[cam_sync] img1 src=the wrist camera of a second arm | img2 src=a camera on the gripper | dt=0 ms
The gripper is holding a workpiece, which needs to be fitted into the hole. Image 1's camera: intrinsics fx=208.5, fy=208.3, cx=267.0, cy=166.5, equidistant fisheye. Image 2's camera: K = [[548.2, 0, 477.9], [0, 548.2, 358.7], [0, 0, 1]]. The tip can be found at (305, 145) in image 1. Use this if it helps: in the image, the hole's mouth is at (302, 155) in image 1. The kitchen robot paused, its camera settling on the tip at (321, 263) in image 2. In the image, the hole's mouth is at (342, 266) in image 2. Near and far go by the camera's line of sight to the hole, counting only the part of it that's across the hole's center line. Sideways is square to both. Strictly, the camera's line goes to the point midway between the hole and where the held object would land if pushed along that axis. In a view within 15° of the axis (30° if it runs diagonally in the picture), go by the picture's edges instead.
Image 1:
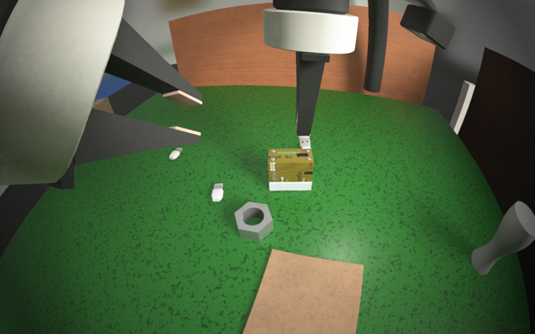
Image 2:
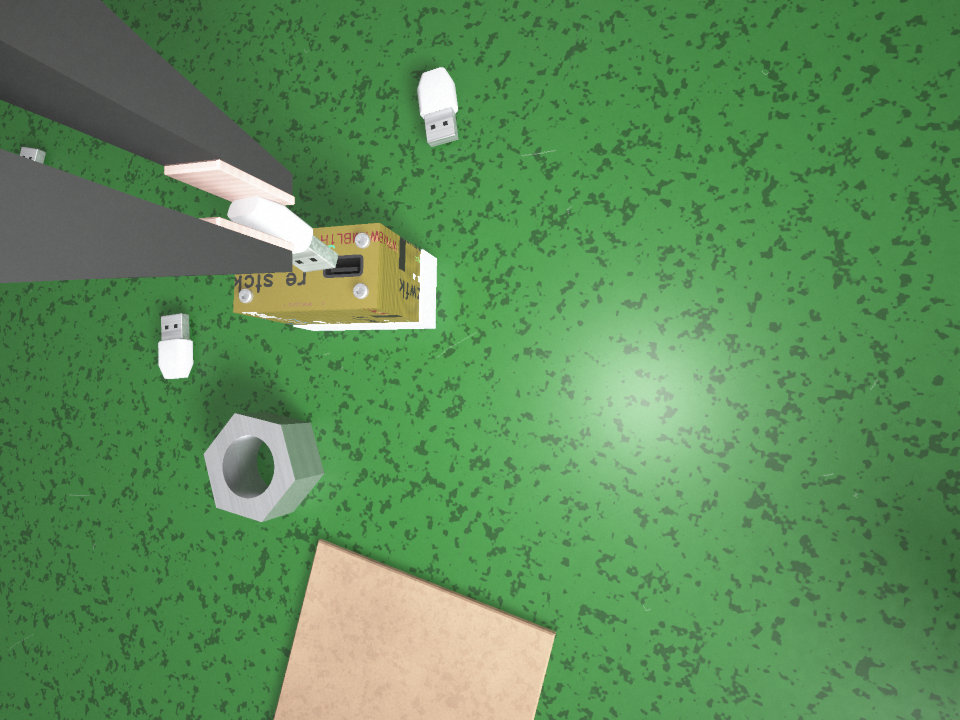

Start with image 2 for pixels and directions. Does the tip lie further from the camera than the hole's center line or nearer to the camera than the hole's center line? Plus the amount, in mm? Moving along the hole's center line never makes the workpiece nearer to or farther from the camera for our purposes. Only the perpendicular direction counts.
3.7 mm nearer

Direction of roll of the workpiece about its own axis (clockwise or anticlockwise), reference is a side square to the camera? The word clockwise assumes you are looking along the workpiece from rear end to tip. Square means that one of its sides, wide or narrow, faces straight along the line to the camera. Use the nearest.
Anticlockwise

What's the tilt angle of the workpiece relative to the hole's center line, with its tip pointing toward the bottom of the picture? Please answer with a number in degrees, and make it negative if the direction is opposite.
11

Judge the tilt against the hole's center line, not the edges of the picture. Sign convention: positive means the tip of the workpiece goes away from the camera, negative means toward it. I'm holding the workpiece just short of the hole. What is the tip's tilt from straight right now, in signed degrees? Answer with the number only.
-16

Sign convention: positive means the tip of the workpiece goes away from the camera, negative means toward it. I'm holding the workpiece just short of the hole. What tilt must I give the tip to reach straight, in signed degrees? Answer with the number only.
16
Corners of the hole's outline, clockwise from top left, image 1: (297, 153), (307, 153), (307, 156), (297, 156)
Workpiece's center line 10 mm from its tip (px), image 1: (304, 137)
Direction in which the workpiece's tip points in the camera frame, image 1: [0.21, 0.89, 0.40]
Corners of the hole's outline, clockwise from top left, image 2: (326, 259), (360, 257), (360, 273), (325, 275)
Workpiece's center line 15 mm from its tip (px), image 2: (284, 236)
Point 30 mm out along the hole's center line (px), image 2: (284, 240)
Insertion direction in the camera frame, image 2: [0.29, 0.07, 0.95]
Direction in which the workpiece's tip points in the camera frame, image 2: [0.43, 0.34, 0.83]
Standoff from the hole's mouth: 16.1 mm
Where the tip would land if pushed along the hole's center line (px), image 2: (350, 275)
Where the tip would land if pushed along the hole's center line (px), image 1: (304, 156)

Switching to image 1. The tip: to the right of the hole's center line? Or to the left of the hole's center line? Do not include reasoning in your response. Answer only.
Right

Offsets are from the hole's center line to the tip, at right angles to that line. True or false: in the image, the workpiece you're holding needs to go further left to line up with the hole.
True
